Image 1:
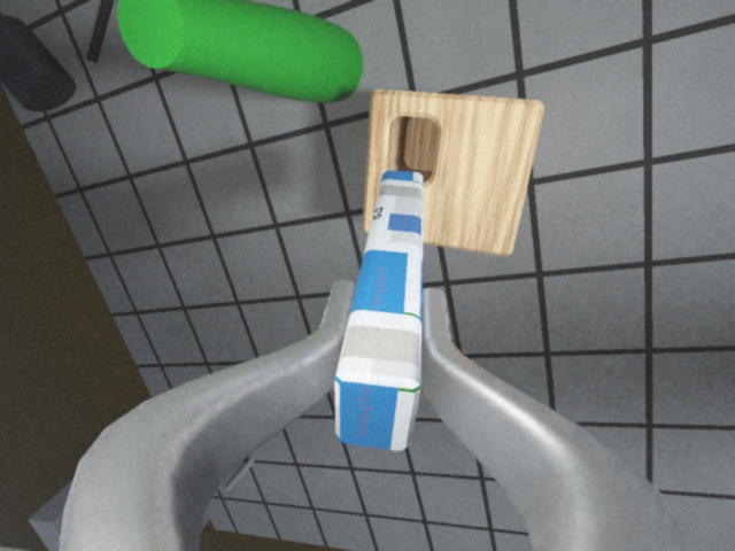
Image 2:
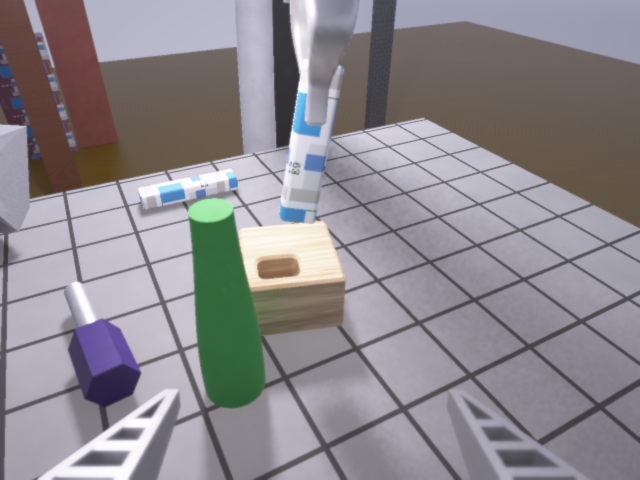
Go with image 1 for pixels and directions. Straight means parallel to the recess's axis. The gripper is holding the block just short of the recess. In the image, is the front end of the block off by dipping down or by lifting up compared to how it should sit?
up

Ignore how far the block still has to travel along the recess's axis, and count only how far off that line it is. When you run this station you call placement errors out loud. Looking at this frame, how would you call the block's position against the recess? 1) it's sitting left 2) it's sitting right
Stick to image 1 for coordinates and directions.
2

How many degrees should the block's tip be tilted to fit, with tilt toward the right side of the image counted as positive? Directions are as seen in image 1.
10°

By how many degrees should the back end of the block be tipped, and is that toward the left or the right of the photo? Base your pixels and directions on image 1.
10°, toward the left.

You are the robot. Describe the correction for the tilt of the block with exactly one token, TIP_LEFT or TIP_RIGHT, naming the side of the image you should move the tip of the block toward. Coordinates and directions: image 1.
TIP_RIGHT

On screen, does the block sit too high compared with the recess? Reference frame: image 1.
No

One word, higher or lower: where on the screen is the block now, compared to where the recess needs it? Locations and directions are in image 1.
lower

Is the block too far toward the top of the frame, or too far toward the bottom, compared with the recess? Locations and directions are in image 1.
Too far toward the bottom
